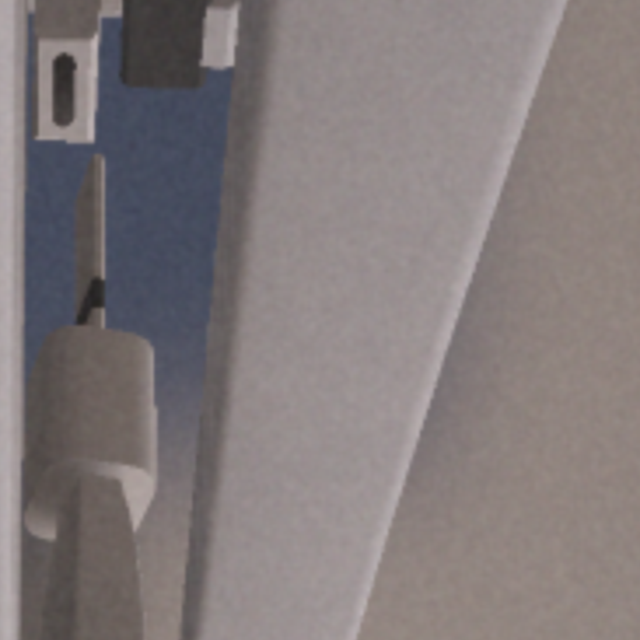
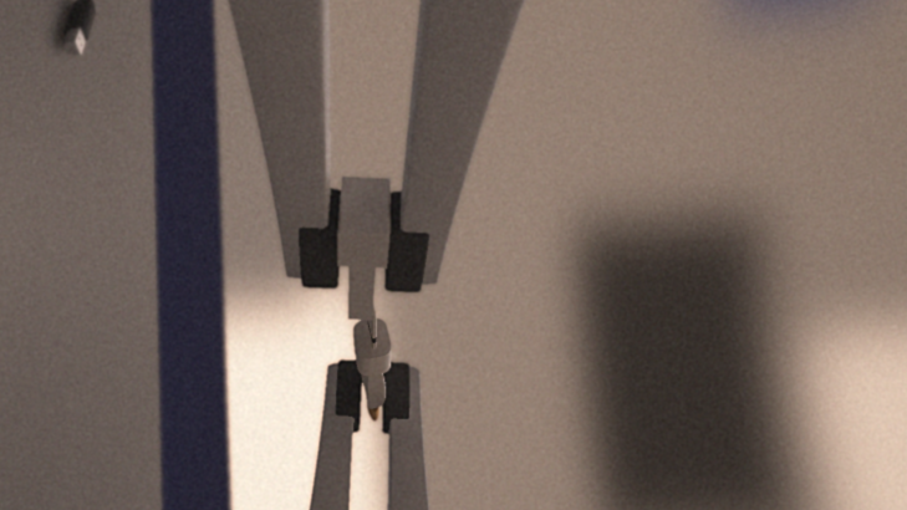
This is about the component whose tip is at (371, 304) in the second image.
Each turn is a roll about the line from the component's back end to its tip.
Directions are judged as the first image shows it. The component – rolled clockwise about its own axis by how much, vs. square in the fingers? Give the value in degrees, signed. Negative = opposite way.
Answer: 14
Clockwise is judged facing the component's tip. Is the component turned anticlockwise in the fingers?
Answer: yes
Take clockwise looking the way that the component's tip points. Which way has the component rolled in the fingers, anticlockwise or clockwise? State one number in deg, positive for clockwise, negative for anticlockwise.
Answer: 14
